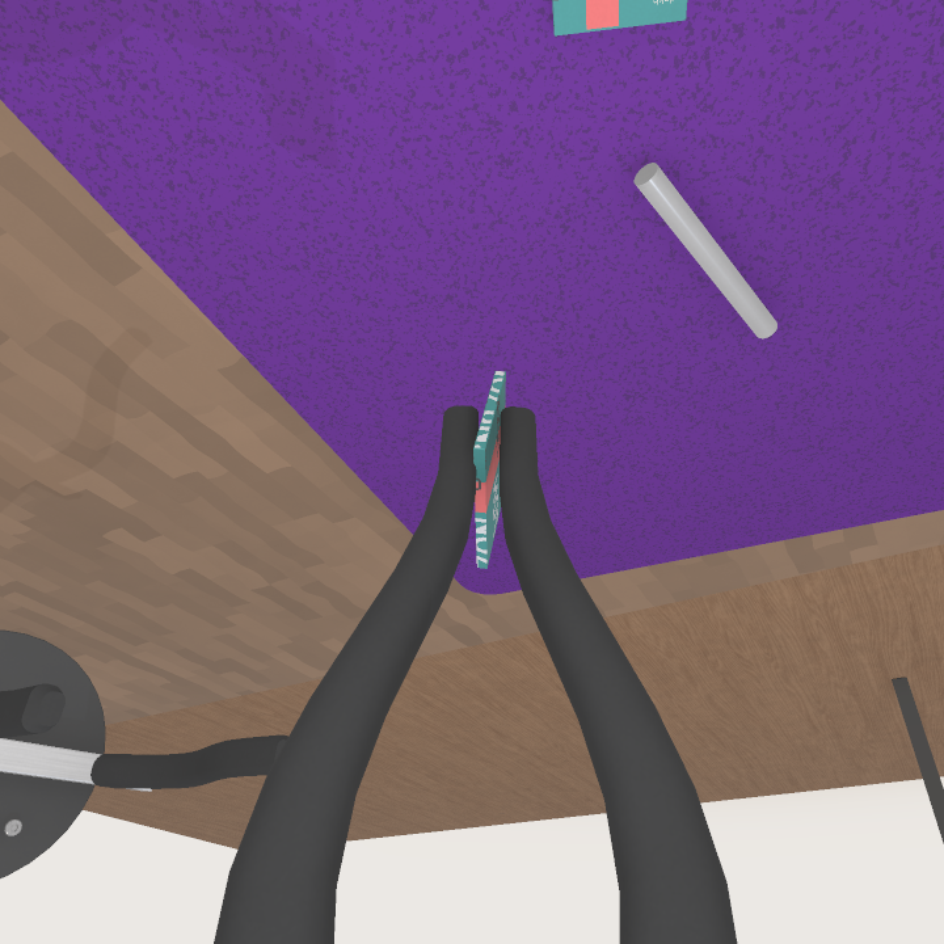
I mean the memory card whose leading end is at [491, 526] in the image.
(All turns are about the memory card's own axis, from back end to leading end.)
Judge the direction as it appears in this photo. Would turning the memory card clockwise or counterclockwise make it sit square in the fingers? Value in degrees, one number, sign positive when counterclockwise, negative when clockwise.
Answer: 8.7
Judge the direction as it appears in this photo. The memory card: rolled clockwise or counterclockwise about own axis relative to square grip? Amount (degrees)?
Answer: Clockwise, 8.7°
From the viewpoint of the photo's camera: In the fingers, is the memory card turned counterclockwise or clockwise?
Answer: Clockwise
